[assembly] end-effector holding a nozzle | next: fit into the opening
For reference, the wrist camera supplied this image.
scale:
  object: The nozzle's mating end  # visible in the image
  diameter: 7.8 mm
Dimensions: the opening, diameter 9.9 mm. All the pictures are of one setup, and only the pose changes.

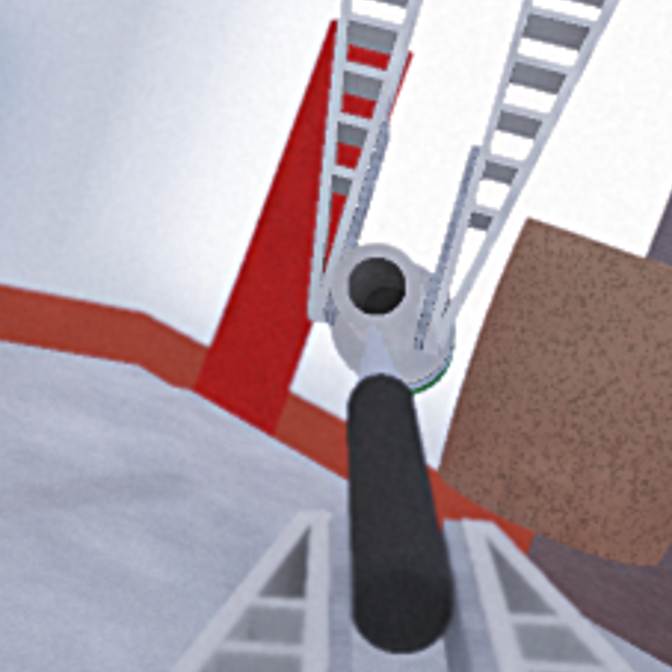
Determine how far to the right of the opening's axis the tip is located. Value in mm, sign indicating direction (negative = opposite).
-0.5

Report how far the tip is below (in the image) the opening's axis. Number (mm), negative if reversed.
7.5

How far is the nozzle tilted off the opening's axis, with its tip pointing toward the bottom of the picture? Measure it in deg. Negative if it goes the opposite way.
-15

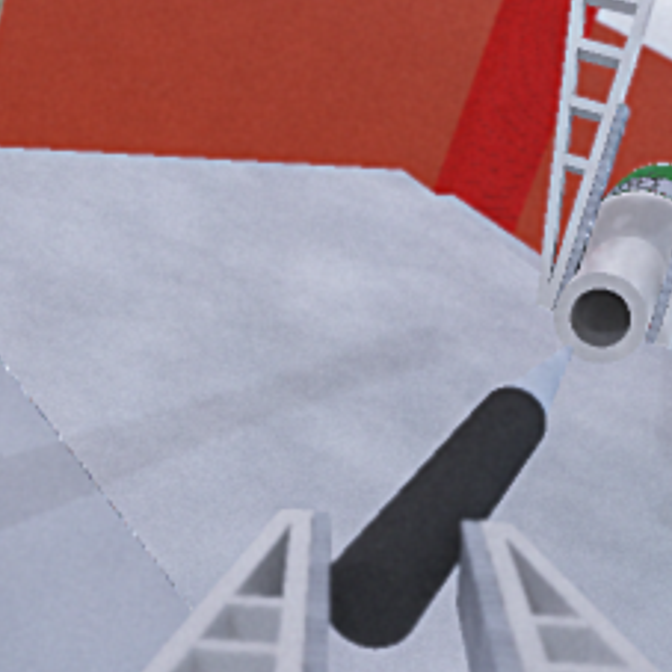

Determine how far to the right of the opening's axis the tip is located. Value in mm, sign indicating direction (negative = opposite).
-4.2

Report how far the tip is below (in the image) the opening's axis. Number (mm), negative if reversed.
4.0

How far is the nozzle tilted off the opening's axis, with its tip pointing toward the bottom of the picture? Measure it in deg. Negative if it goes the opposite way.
0

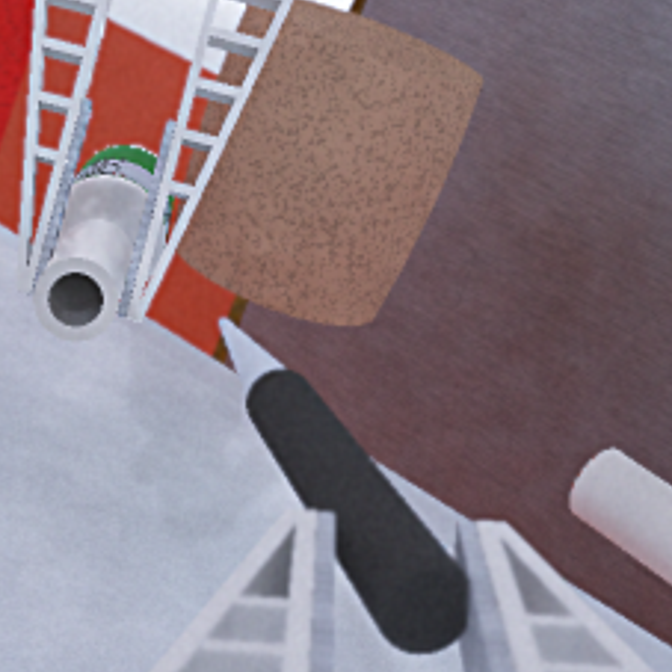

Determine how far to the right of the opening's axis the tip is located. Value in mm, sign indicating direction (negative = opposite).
26.2

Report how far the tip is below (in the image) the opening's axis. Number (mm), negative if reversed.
-0.2

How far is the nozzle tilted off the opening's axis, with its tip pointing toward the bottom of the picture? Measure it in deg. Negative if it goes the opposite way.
0

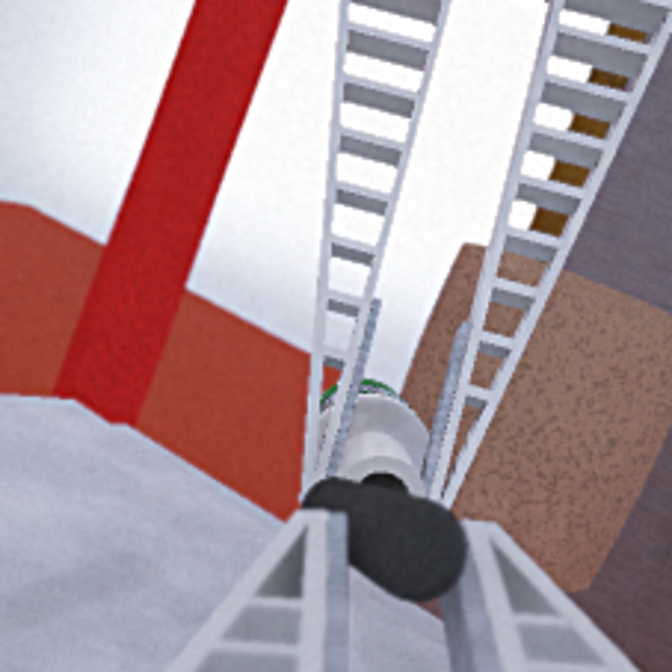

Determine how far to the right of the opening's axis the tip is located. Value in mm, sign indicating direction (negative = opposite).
-13.0

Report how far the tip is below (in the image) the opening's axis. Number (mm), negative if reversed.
-0.8

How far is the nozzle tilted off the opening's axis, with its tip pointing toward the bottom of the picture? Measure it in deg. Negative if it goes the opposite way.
4

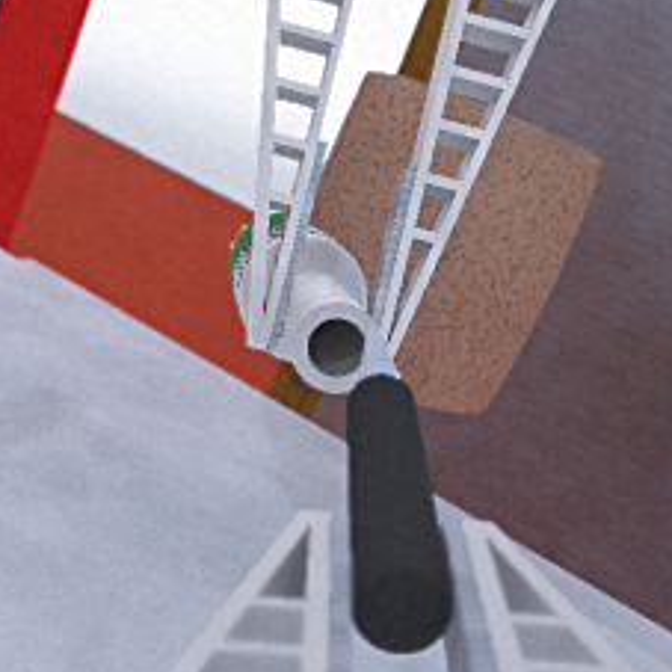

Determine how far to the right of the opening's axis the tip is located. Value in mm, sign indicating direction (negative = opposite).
5.9

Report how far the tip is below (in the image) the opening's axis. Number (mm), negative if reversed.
-3.1

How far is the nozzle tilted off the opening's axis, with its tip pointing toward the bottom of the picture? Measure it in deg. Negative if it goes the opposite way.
-4

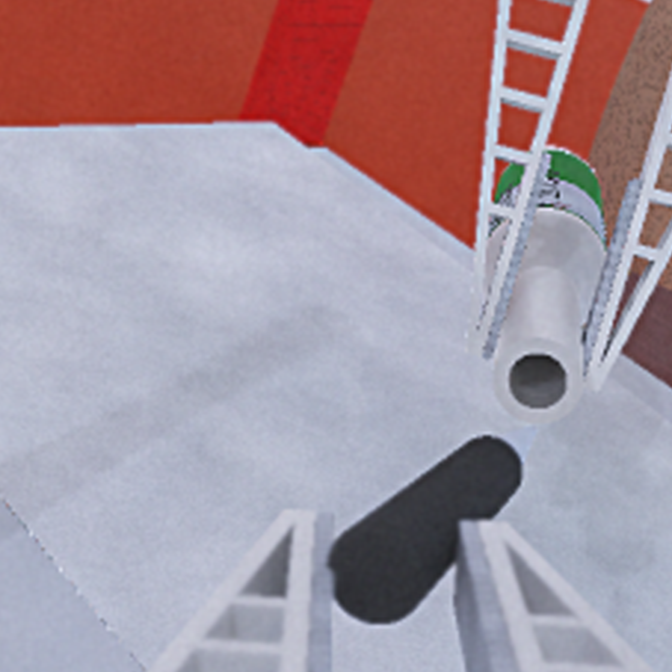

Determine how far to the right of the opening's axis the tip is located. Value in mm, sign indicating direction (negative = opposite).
-0.4

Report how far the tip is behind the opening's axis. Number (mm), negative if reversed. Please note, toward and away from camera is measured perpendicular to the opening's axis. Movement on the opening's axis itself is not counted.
4.8

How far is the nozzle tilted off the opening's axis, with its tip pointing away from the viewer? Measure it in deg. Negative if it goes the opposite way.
12
